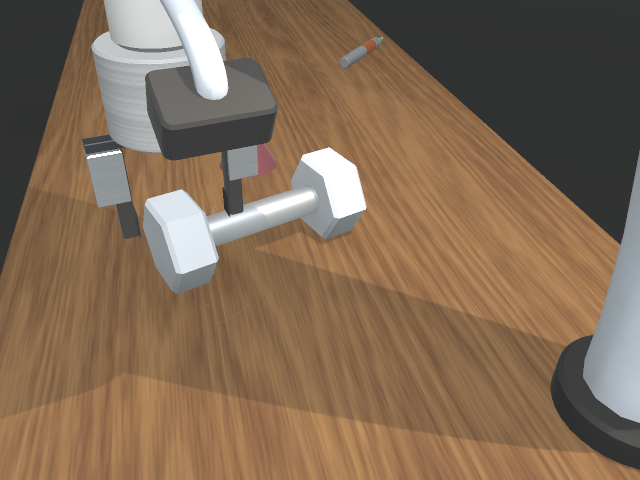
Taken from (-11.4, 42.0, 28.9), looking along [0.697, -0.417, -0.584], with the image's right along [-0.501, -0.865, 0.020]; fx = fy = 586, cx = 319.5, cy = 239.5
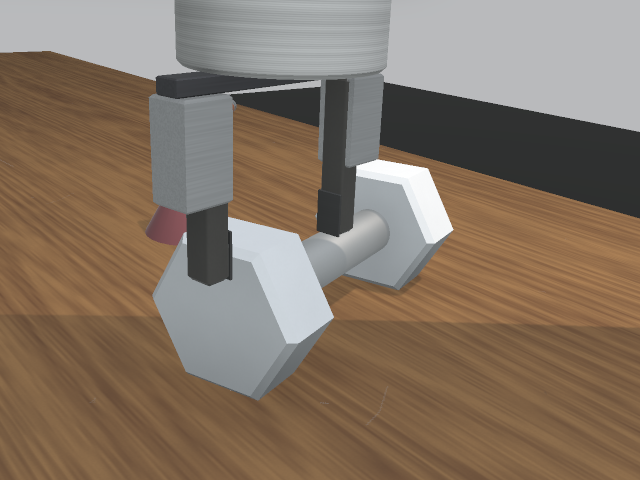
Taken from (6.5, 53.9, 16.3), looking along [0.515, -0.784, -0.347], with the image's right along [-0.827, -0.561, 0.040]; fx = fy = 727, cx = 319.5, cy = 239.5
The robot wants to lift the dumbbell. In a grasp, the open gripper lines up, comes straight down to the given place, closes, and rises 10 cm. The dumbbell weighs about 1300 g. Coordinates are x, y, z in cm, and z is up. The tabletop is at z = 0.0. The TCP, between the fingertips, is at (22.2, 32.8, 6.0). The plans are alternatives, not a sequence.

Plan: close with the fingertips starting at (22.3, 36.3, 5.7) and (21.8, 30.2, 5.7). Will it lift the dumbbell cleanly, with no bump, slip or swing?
No.

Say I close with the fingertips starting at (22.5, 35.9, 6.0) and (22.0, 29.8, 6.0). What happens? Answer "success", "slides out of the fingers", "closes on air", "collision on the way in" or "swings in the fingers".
slides out of the fingers

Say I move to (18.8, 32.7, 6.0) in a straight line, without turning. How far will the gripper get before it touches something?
All the way
